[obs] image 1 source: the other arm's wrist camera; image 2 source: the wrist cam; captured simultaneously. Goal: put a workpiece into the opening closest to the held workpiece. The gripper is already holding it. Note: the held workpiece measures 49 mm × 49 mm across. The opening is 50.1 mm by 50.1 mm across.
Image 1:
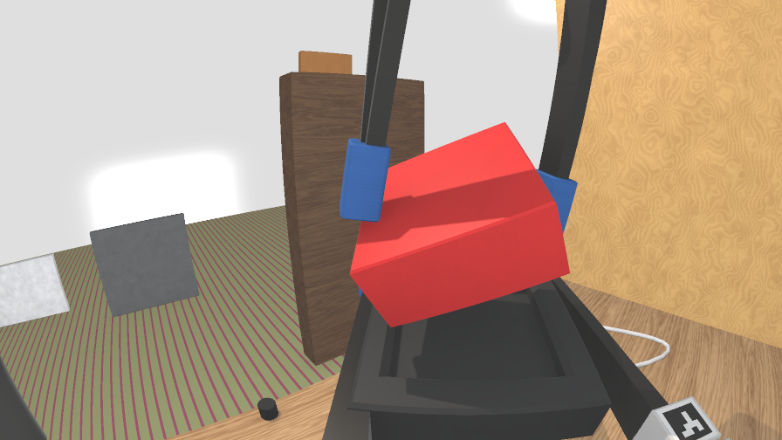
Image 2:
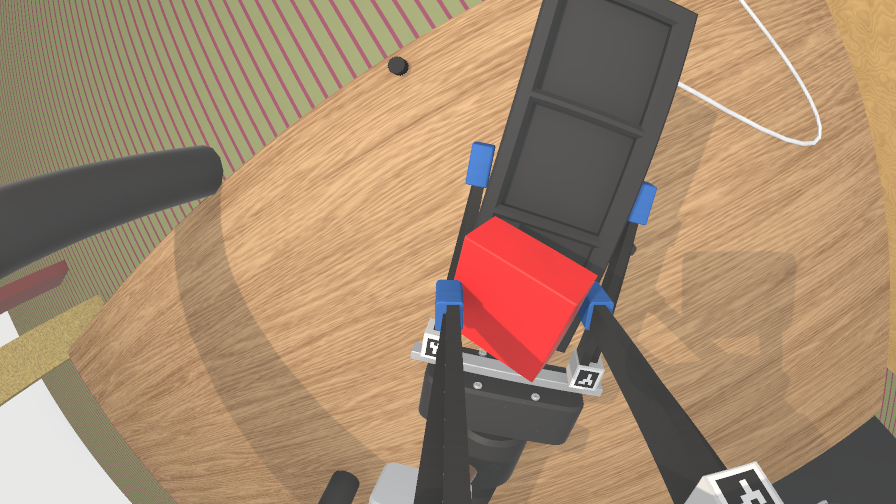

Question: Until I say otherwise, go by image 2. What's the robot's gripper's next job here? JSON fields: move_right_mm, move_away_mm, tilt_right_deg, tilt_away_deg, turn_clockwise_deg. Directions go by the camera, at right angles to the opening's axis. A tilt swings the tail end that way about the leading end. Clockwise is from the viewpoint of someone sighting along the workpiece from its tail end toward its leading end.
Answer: {"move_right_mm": 0.8, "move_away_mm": 7.3, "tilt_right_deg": 28, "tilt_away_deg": -3, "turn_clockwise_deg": -1}

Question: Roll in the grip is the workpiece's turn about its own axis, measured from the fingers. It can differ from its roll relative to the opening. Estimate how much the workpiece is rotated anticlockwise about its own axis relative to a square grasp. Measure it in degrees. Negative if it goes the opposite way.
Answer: -11
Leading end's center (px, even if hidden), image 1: [468, 244]
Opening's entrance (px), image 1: [473, 318]
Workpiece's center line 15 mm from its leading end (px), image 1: [451, 206]
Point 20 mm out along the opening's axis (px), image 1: [480, 264]
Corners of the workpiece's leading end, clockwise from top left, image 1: [400, 224], [522, 179], [567, 274], [393, 326]
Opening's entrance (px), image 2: [529, 278]
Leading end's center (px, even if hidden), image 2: [527, 287]
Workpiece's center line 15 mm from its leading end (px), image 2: [510, 305]
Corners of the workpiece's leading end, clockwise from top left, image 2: [496, 217], [596, 275], [554, 350], [472, 297]
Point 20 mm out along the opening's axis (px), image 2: [529, 298]
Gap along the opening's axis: 23 mm
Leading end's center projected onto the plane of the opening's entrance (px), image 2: [527, 265]
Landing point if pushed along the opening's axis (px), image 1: [461, 306]
